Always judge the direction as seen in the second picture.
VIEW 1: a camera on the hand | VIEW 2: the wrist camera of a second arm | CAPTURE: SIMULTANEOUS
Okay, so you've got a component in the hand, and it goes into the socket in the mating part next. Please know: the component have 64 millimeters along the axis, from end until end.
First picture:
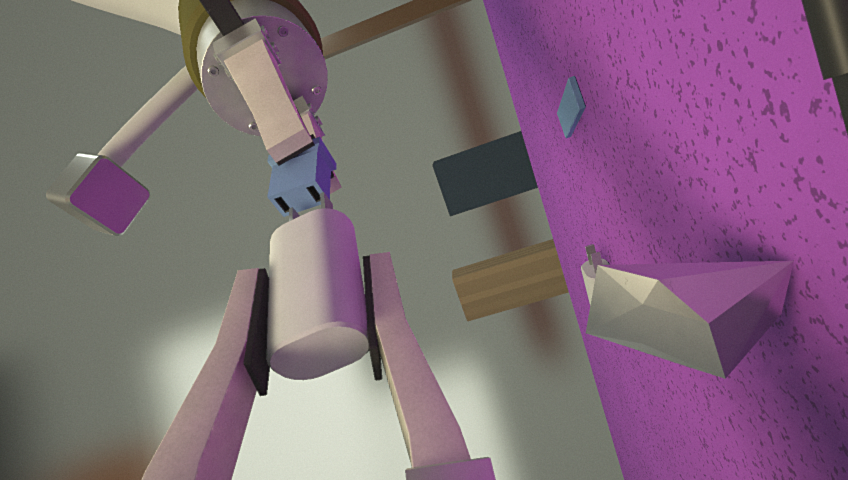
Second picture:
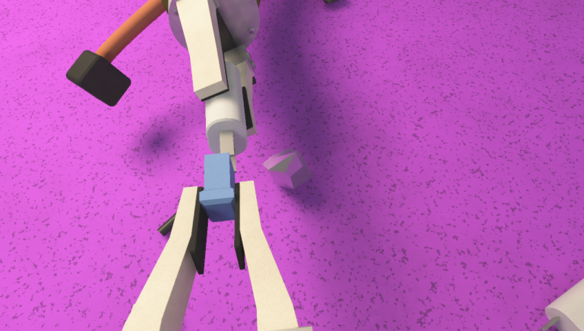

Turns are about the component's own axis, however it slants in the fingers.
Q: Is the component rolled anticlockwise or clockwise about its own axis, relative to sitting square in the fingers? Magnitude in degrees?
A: 20.6° clockwise
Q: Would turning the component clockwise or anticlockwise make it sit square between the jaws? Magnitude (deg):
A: 20.6° anticlockwise
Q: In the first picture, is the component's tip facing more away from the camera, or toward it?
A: away
